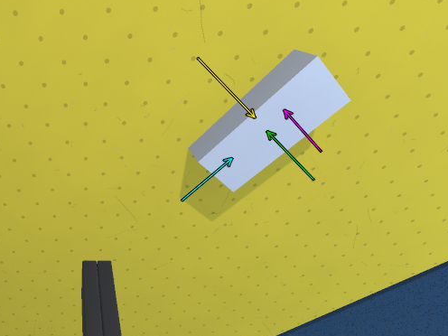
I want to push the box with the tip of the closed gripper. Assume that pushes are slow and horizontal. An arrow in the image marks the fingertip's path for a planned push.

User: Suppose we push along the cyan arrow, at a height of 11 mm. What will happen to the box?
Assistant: It slides along with almost no turn.
